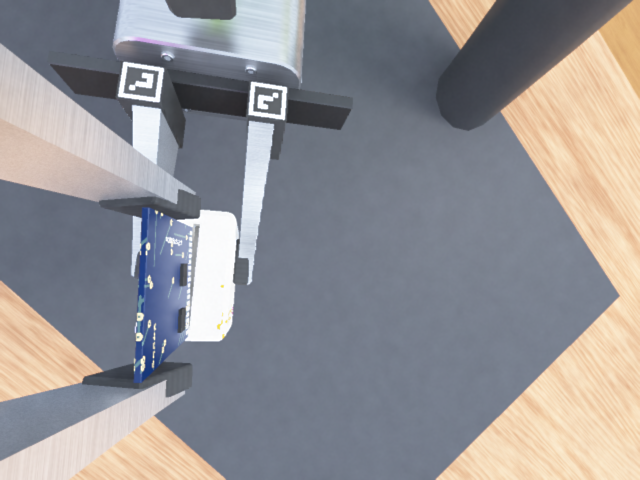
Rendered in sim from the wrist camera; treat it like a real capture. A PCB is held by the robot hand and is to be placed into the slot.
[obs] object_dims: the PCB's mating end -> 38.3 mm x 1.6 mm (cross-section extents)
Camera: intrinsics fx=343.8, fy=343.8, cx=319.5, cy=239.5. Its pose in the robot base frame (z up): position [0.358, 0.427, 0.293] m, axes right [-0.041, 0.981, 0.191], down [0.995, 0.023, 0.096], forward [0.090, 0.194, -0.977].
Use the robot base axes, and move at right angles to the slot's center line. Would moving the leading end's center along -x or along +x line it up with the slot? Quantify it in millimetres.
-x, 3 mm
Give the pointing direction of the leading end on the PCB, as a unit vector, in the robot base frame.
[0.15, 0.04, -0.99]
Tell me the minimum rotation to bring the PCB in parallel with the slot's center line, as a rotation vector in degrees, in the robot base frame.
[-2, -5, -1]
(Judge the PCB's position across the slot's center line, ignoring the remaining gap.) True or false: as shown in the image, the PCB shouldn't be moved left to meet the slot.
False
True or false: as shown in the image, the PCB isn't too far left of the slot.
True
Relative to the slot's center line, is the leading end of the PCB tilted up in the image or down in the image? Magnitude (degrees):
Up, 5°
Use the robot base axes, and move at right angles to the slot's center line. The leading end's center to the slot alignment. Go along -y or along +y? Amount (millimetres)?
-y, 1 mm
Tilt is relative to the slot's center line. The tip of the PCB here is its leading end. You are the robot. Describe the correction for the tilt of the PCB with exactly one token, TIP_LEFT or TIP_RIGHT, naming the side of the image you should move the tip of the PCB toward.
TIP_LEFT
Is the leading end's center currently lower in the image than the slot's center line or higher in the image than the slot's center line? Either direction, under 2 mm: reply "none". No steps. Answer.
Lower
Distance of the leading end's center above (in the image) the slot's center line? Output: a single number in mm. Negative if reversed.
-3
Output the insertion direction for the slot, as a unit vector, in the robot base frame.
[0.23, 0.01, -0.97]
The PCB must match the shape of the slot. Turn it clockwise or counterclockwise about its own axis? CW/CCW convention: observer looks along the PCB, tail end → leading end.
Clockwise
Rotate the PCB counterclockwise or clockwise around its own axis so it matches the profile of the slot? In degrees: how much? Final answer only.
Clockwise, 3°
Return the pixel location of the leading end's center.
(188, 281)
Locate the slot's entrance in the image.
(191, 274)
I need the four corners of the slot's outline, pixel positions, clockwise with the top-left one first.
(192, 223), (199, 223), (189, 328), (181, 328)
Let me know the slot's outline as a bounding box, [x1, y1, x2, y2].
[181, 223, 199, 328]
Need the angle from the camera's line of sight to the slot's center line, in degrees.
10°
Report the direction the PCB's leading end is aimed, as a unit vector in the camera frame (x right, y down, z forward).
[-0.15, 0.06, 0.99]
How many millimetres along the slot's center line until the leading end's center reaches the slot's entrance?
Can't tell exactly from nearly end-on: about 4 to 19 mm. A look from the side would settle it.
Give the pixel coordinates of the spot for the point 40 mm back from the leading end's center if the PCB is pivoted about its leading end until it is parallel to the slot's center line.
(157, 277)
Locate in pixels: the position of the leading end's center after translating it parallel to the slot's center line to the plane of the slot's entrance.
(192, 282)
